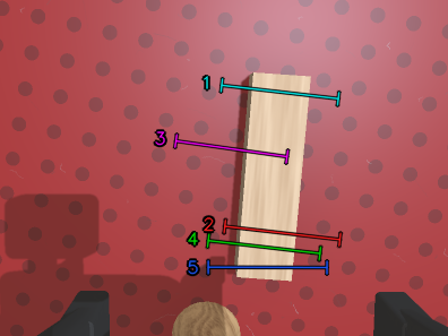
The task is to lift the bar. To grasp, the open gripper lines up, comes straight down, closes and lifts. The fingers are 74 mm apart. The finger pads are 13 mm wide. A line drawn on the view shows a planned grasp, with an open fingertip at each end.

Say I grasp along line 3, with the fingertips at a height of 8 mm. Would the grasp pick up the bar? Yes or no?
No
